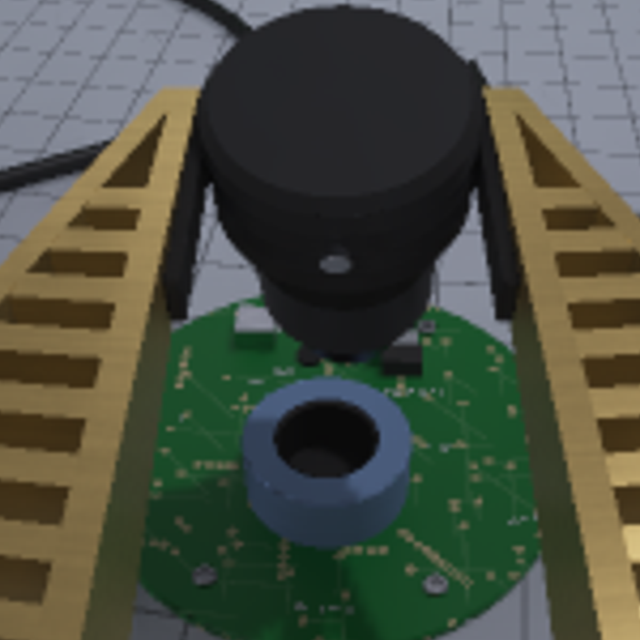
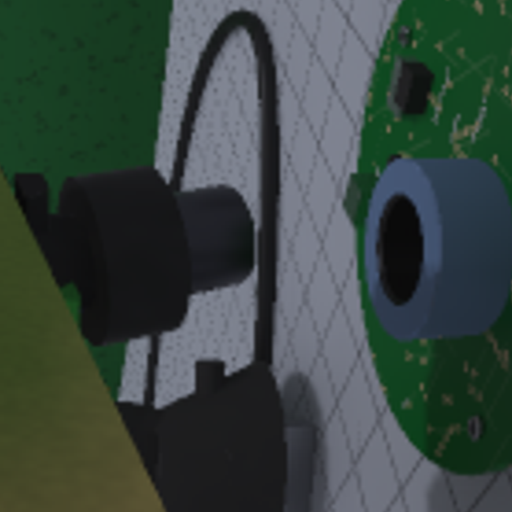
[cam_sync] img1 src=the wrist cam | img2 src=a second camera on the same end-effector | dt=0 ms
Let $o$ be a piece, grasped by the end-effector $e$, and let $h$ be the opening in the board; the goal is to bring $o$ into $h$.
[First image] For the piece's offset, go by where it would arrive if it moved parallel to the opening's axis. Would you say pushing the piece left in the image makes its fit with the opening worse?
No
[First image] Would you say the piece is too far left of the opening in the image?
No
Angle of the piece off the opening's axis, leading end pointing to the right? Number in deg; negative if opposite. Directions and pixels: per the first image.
+2
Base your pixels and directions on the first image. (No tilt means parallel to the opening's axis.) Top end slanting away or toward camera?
toward
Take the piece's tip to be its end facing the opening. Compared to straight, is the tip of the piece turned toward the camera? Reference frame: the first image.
No
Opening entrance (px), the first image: (326, 437)
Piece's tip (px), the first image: (348, 323)
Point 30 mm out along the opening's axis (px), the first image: (324, 312)
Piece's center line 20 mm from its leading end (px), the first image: (345, 247)
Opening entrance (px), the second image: (398, 249)
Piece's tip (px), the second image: (233, 233)
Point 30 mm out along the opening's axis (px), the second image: (215, 252)
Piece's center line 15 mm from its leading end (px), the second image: (138, 252)
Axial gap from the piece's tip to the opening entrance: 27.7 mm
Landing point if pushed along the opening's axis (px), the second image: (404, 230)
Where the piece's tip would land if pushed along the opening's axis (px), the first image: (347, 437)
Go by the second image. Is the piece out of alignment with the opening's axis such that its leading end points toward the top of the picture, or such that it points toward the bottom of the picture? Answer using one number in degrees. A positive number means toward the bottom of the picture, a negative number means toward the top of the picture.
-10
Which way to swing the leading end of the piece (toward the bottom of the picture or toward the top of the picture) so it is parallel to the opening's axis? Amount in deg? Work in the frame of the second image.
Down, 10°
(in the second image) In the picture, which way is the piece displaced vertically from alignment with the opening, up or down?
Up
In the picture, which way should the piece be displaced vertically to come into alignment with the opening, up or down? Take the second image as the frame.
Down
